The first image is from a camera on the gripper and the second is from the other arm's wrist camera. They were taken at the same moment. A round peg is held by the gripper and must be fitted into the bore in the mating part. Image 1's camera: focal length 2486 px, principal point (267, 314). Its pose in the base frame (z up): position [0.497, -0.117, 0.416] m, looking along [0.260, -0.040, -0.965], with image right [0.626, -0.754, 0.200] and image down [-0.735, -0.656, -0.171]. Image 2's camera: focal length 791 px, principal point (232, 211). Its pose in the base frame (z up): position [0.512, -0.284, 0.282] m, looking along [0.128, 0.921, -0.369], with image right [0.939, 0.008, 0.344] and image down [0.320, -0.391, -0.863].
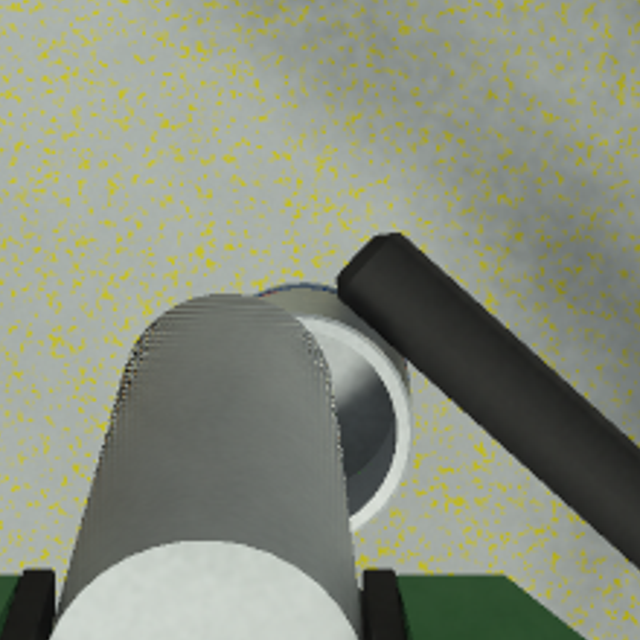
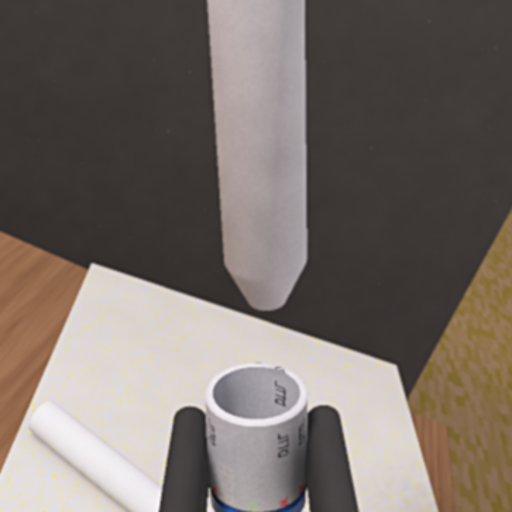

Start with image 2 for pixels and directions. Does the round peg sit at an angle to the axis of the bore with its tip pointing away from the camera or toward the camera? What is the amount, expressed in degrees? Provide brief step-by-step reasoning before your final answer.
If it were straight, the round peg would be seen about 61° from end-on
It's seen about 56° from end-on
Its rear end leans 61 - 56 = 5° toward the camera, so its tip points away from the camera
Final answer: 5 deg away

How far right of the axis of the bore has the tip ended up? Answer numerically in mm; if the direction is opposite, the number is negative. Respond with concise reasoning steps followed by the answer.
Tip at (266, 299), bore at (256, 391)
Gap along the axis ≈ 18.2 mm
Pushed straight in, it lands at (267, 367)
Its miss has a component of 11.5 px right
Scale that way ≈ 4.36 px/mm
Offset = 11.5 / 4.36 = 2.6 mm
Final answer: 2.6

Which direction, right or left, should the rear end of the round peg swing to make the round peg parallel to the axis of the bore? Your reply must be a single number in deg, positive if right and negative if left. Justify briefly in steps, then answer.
Tip at (266, 299)
50 mm back along its center line: (259, 87)
If it were straight, that would be at (264, 82)
The difference has a component of 5.8 px left
At about 5.02 px/mm, that's 5.8 / 5.02 = 1.2 mm
Its rear end leans asin(1.2 / 50) = 1° that way, so its tip points right
Final answer: 1

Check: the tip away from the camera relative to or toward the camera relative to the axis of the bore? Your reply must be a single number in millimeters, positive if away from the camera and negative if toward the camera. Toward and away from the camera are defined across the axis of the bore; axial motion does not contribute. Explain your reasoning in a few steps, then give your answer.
Tip at (266, 299), bore at (256, 391)
Gap along the axis ≈ 18.2 mm
Pushed straight in, it lands at (267, 367)
Its miss has a component of 24.0 px away from the camera
Scale that way ≈ 2.55 px/mm
Offset = 24.0 / 2.55 = 9.4 mm
Final answer: 9.4
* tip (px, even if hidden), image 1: (228, 372)
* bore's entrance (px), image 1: (294, 432)
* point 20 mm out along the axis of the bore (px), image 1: (286, 468)
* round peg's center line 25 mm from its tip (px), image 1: (223, 437)
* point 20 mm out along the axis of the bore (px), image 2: (255, 314)
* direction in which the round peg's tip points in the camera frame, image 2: [0.05, 0.89, 0.46]
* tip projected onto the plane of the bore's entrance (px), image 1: (240, 346)

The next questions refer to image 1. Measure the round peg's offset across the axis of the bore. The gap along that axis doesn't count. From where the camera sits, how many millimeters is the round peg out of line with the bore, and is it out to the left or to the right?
5.2 mm, to the left

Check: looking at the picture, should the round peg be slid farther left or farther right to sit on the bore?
Farther right
